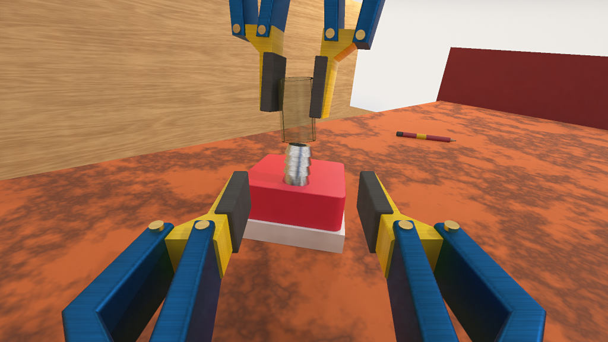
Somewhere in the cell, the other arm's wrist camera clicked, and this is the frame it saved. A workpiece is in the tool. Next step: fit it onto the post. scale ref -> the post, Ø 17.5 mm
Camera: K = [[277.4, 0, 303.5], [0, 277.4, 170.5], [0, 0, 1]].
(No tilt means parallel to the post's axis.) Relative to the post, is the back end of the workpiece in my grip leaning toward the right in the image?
No

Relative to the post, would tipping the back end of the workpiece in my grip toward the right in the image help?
Yes

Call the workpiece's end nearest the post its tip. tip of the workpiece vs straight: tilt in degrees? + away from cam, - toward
-3.5°
